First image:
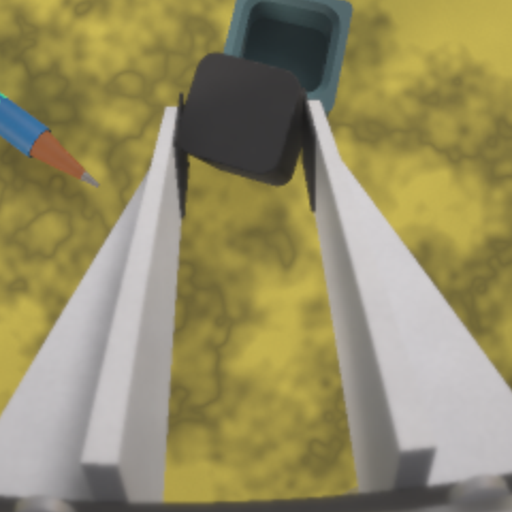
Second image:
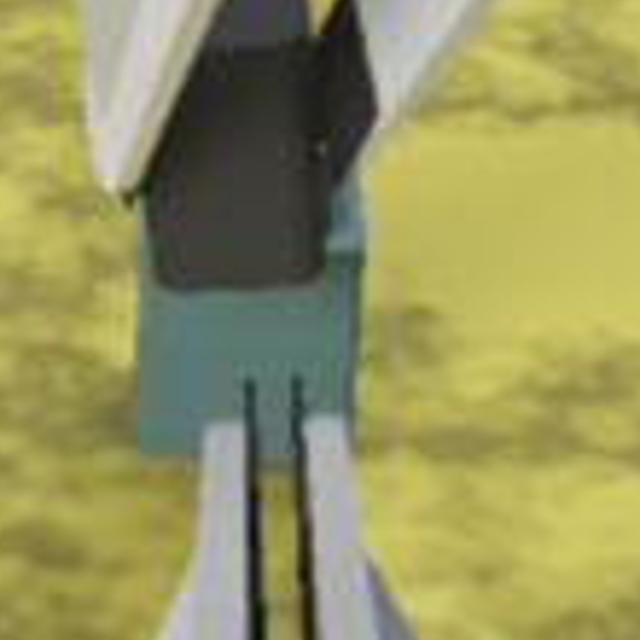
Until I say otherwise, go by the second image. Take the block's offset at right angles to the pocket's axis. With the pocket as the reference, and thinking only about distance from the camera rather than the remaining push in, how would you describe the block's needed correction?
Further from the camera
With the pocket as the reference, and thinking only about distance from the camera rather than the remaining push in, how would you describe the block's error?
Closer to the camera than the target
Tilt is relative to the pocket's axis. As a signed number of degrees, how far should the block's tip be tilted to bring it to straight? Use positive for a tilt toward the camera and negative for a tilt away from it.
+3°
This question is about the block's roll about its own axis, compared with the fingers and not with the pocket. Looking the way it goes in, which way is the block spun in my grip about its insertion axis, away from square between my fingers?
Clockwise
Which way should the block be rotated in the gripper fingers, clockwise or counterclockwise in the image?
Counterclockwise
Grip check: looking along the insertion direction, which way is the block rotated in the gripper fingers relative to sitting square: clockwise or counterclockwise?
Clockwise
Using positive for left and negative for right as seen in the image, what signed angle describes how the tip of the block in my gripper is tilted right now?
-8°
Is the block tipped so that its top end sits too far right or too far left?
left
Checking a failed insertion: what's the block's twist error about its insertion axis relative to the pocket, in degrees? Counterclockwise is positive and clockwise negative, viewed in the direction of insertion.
-4°
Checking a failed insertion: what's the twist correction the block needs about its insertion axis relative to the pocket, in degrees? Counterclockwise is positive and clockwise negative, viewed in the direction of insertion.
4°
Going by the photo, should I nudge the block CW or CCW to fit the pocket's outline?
Nudge it 4° CCW.
